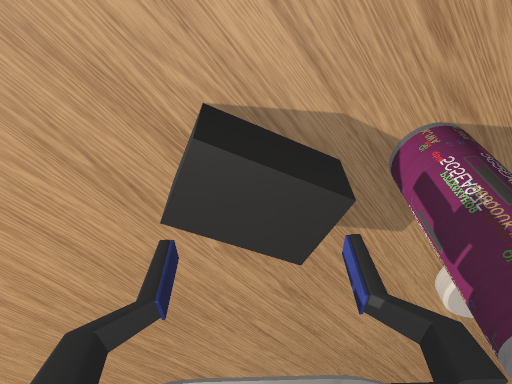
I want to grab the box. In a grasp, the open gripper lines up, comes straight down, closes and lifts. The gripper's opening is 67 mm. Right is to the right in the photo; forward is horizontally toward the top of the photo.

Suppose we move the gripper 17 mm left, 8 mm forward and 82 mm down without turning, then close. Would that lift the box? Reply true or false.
false

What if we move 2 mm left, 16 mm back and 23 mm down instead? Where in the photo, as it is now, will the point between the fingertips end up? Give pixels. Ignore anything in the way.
(255, 233)

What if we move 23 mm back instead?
(260, 281)

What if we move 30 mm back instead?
(259, 290)

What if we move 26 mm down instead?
(258, 204)

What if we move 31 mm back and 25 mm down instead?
(258, 250)

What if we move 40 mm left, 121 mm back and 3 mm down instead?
(195, 372)

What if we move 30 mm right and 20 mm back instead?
(326, 276)

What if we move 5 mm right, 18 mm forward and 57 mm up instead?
(289, 379)
